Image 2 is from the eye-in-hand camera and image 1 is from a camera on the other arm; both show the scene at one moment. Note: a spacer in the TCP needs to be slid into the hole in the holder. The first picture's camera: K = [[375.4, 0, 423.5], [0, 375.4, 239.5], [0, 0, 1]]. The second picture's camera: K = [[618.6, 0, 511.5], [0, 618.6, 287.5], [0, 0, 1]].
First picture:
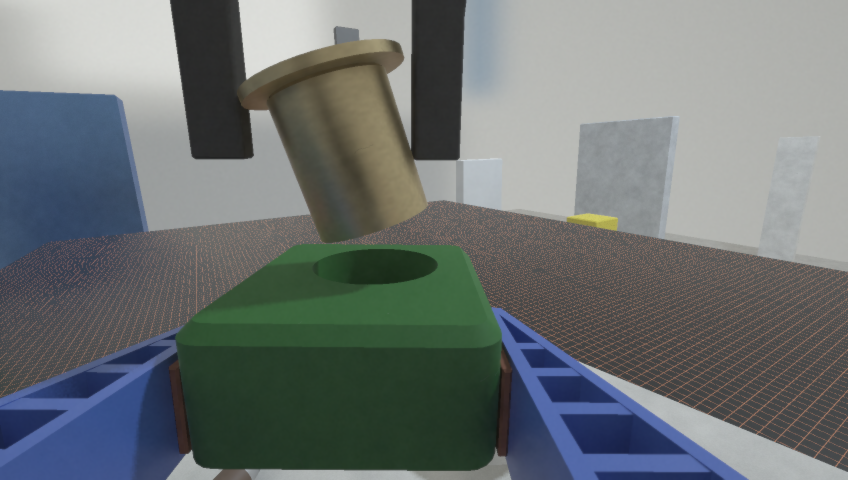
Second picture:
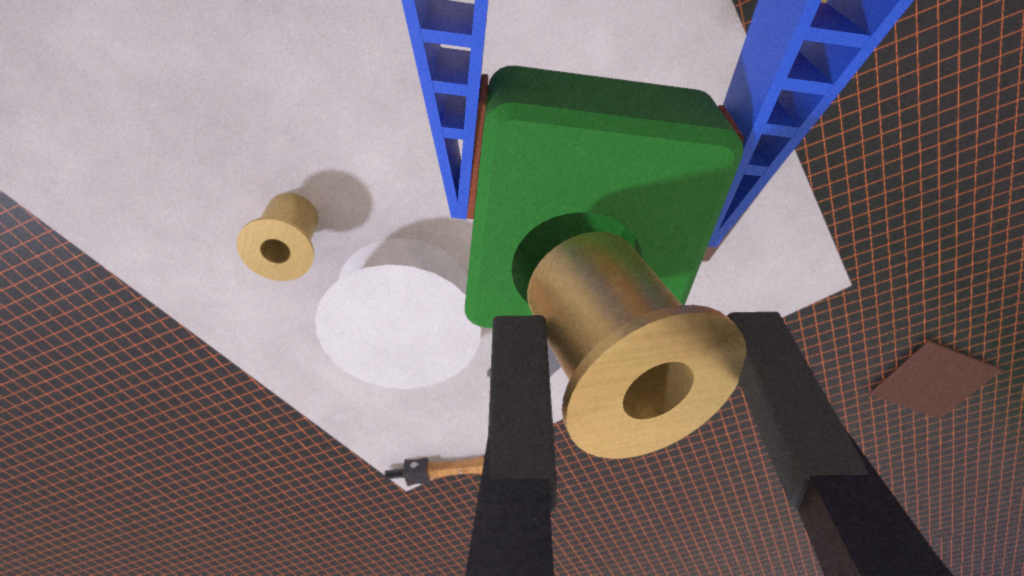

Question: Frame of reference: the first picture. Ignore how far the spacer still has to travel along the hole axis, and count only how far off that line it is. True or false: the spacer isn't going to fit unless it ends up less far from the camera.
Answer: False
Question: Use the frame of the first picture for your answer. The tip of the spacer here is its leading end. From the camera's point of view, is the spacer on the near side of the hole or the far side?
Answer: The near side.
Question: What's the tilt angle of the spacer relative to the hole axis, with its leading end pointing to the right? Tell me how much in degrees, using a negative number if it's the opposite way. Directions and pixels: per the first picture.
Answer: 18
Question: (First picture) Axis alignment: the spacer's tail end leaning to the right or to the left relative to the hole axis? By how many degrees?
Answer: left, 18°
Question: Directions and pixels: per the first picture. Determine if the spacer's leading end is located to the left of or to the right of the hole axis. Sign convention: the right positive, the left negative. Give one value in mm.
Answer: -0.1
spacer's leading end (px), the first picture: (374, 221)
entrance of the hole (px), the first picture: (376, 263)
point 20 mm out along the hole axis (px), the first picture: (374, 176)
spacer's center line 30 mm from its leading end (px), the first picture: (323, 76)
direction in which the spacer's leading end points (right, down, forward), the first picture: [0.30, 0.92, 0.25]
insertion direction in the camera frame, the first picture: [-0.01, 0.98, 0.22]
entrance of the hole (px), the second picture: (577, 269)
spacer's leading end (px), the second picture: (583, 283)
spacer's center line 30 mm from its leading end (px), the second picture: (656, 388)
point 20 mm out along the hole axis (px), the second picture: (585, 330)
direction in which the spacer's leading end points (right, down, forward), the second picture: [-0.31, -0.58, 0.76]
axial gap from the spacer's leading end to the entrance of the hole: 10.9 mm
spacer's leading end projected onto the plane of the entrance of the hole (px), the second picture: (578, 252)
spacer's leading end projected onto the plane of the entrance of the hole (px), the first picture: (376, 269)
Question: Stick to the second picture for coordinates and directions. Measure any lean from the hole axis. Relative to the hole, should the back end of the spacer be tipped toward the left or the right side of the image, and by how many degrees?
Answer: Toward the left side, 18 degrees
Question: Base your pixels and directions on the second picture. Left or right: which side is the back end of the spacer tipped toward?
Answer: Right
